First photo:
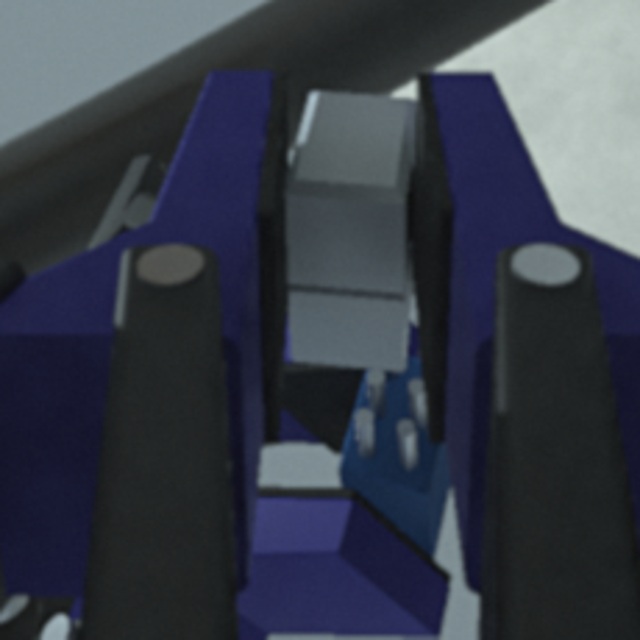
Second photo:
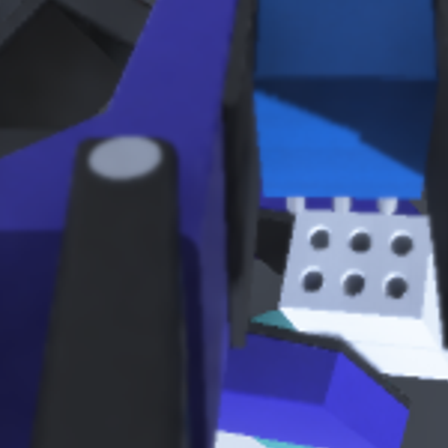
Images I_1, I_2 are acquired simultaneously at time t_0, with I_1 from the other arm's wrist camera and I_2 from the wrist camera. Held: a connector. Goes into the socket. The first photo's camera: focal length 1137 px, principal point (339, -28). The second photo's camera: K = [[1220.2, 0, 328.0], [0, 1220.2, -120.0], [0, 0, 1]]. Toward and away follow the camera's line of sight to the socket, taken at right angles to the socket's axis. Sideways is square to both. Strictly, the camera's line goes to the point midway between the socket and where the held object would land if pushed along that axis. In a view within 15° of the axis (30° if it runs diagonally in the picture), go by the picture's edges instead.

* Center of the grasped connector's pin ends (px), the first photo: (396, 382)
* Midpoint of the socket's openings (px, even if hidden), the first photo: (357, 306)
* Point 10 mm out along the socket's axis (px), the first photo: (358, 369)
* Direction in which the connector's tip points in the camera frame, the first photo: [-0.08, -0.72, -0.69]
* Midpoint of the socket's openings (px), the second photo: (356, 262)
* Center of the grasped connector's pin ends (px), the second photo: (341, 184)
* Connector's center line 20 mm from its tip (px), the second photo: (343, 101)
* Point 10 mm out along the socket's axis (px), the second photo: (335, 228)
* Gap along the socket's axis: 12.1 mm
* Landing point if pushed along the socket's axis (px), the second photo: (366, 227)
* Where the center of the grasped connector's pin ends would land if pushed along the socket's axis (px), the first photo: (396, 307)
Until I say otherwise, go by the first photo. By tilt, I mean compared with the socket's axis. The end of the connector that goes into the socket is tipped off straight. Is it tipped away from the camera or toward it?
toward
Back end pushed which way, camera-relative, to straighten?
Toward the camera.
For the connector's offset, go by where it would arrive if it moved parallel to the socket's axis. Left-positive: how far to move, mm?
4.4 mm
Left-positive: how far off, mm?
-4.4 mm
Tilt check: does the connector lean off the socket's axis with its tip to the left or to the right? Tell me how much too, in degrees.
3° left
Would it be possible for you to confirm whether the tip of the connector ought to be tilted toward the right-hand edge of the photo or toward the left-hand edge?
It ought to be tilted toward the right-hand edge.
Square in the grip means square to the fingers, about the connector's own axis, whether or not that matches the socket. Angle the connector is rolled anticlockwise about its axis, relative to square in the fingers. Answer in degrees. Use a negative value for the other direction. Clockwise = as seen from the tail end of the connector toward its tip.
0
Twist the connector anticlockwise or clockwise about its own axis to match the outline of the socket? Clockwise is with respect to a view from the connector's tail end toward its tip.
Clockwise
